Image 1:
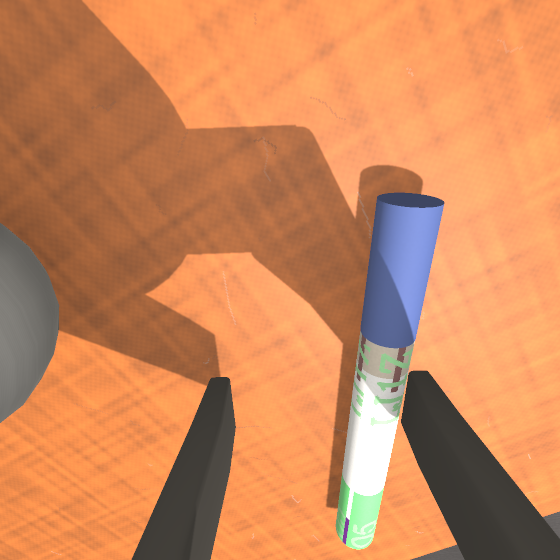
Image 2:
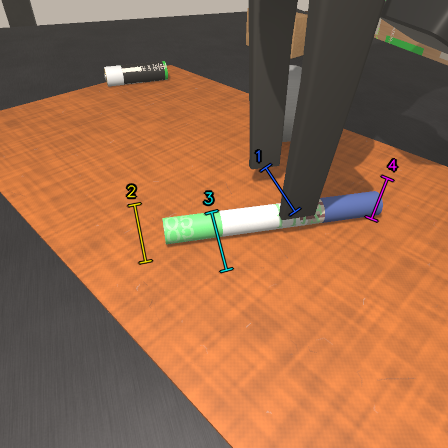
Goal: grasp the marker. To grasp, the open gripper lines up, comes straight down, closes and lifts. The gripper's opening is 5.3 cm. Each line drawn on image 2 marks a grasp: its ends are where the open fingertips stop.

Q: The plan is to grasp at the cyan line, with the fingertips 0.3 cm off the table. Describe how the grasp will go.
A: It's held firmly, and lifts cleanly.
